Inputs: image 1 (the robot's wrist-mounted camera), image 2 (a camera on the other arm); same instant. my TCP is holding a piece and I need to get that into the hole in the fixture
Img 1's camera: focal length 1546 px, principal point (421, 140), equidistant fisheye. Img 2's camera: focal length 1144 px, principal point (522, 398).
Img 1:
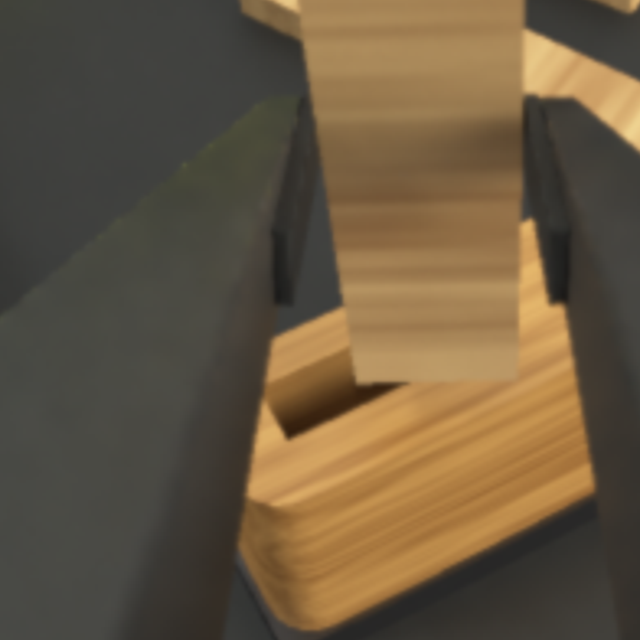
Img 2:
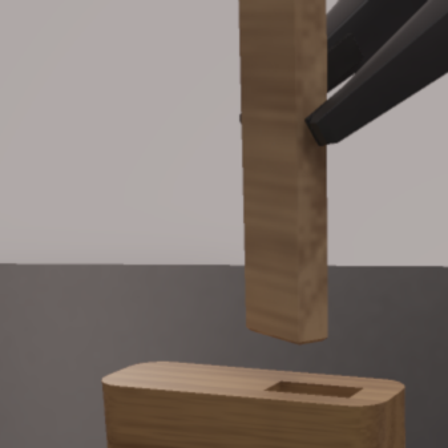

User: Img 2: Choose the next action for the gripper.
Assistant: Roll the piece 29 degrees anticlockwise, as seen from its top. Move the piece 5 mm to the right and 11 mm toward the viewer. Then push it straight in.
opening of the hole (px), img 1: (342, 381)
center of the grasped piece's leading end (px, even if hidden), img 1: (437, 355)
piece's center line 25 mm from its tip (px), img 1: (428, 234)
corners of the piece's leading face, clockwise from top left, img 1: (364, 334), (509, 331), (510, 377), (363, 380)
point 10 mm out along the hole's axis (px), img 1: (337, 339)
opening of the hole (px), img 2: (314, 389)
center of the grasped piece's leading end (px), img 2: (286, 335)
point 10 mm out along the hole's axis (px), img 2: (312, 342)
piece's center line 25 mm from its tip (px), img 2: (284, 219)
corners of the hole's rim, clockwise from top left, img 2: (263, 390), (280, 380), (364, 387), (349, 398)
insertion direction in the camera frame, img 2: [-0.02, 0.96, 0.27]
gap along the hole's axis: 9 mm
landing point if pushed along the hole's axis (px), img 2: (288, 377)
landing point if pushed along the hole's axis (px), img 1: (438, 394)
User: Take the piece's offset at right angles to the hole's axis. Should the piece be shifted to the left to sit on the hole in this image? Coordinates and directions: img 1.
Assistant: Yes
